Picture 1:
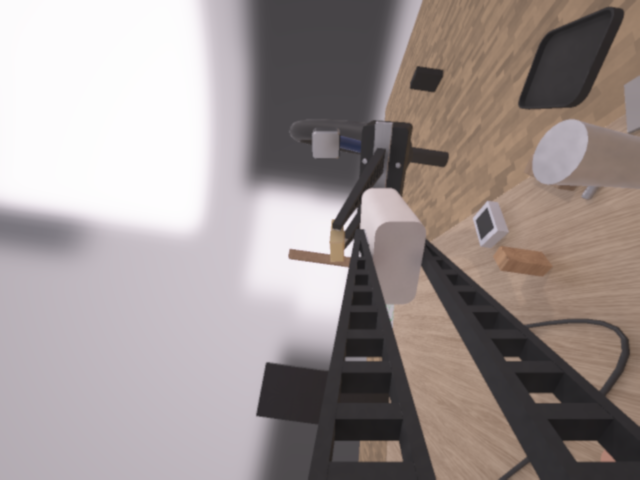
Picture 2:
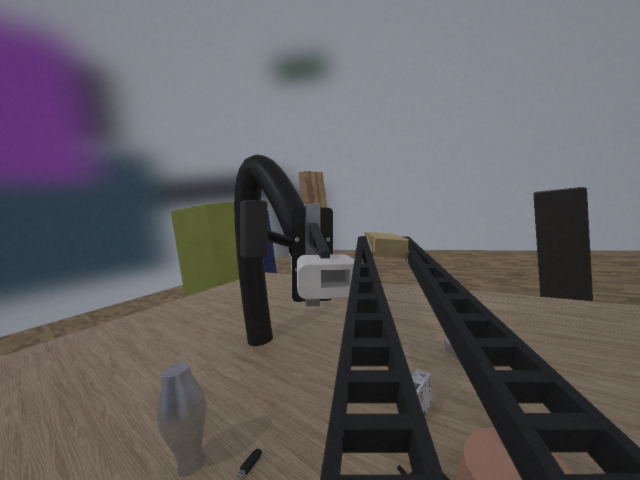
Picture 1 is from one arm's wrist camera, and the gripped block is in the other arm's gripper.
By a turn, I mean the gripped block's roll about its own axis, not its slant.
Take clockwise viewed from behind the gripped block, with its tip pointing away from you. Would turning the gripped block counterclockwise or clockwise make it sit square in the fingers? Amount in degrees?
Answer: 4° counterclockwise
